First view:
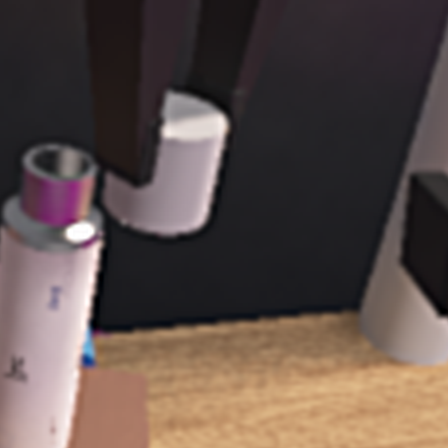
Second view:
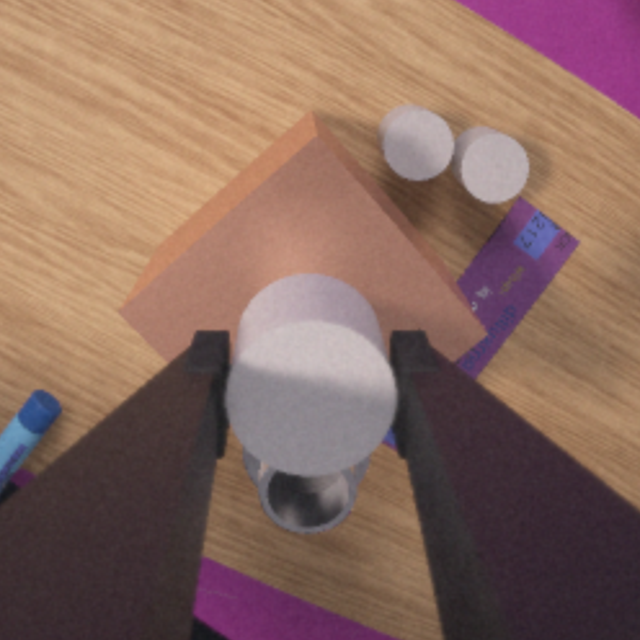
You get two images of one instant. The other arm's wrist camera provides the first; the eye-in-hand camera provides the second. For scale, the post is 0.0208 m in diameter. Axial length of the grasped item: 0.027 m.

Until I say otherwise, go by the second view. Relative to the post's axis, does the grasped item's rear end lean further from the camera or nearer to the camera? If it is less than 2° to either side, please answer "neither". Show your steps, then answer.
If it were straight, the grasped item would be seen about 21° from end-on
It's seen about 21° from end-on
Its rear end leans 21 - 21 = 0°
Answer: neither
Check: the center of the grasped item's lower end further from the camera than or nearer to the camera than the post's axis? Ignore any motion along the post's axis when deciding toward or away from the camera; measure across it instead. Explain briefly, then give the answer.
The second view: leading end at (309, 342), post at (307, 493)
The first view: leading end at (154, 206), post at (60, 162)
Let g be the gap along the axis, d the offset away from the second view's camera, and s the offset to the right in the second view
s ≈ 1.1 mm
In the second view it looks -28.5 mm out along the axis: 0.51 g + 0.86 d = -28.5
In the first view it looks -8.1 mm out along the axis: 0.89 g + 0.29 d - 0.36 s = -8.1
Solving: g = 2.7 mm, d = -34.7 mm
Answer: Nearer
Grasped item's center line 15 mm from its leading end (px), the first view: (164, 155)
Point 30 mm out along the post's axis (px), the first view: (73, 65)
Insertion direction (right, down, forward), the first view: [-0.13, 0.88, 0.45]
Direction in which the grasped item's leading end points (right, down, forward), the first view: [-0.13, 0.88, 0.45]
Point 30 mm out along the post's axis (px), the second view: (309, 578)
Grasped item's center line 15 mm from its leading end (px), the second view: (310, 373)
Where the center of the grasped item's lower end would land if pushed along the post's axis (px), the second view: (308, 337)
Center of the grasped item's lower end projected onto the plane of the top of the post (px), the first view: (152, 215)
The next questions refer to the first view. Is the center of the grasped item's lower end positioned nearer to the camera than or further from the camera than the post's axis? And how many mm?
21.5 mm nearer
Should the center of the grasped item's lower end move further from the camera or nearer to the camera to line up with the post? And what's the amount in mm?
21.5 mm further
